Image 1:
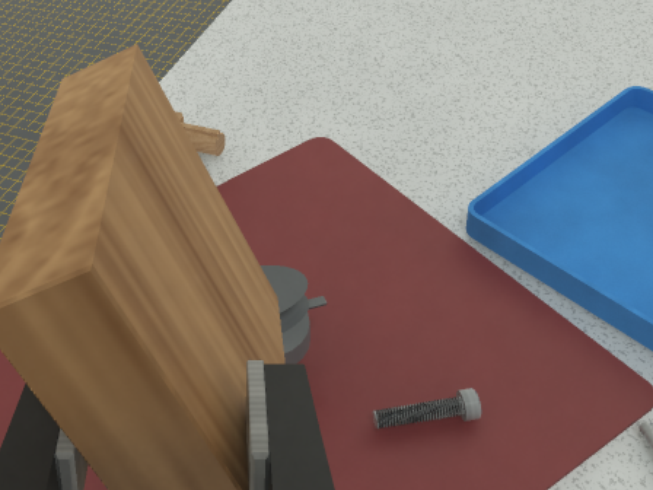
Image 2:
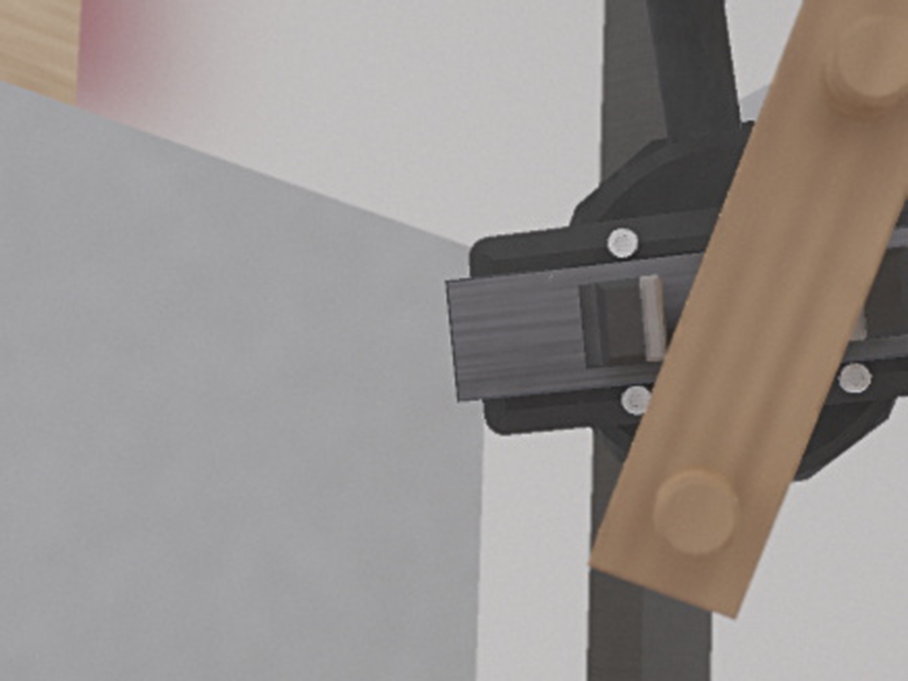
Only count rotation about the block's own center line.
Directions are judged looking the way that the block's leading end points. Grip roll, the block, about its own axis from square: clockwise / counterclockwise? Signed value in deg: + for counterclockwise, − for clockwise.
26
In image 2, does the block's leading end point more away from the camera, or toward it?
toward
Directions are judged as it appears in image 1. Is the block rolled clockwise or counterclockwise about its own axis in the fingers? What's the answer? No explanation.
counterclockwise
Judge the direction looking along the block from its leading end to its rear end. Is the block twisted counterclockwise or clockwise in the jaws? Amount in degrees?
26° clockwise
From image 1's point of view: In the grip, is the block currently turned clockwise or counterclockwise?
counterclockwise
